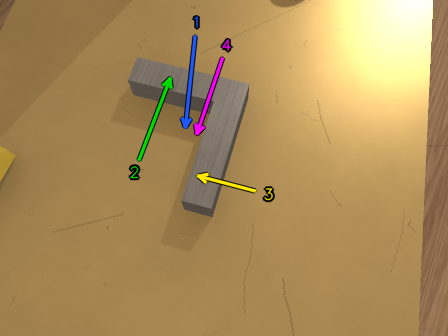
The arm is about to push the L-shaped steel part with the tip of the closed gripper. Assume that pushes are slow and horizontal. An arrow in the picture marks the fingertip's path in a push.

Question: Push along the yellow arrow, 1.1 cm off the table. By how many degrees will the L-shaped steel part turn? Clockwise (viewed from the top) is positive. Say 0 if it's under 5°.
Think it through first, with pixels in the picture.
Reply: The push goes from (254, 190) to (198, 176).
In the picture, it goes mostly left.
The center of mass is at (200, 120).
The push's line passes below the center of mass.
Pushing left, below the center of mass, turns it clockwise.
Answer: 18
